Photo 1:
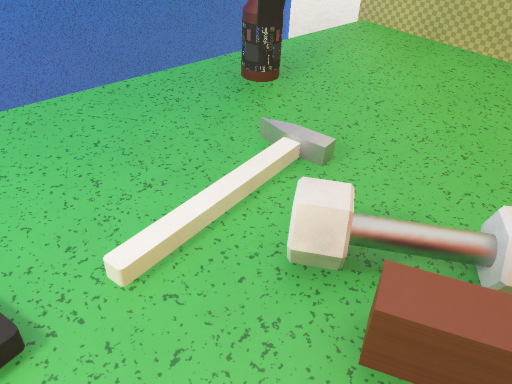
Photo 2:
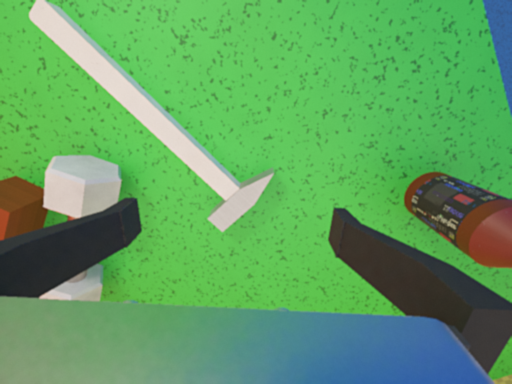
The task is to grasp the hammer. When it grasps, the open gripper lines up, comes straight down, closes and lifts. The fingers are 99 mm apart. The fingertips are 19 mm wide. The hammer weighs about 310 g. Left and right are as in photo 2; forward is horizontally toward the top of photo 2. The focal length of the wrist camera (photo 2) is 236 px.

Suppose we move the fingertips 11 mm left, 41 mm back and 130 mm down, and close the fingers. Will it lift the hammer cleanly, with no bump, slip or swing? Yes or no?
Yes

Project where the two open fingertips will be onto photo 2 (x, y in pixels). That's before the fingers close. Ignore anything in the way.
[193, 194] and [283, 199]

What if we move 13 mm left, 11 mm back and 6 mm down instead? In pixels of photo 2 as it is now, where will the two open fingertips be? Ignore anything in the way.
[125, 228] and [301, 236]

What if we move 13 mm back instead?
[144, 237] and [327, 246]
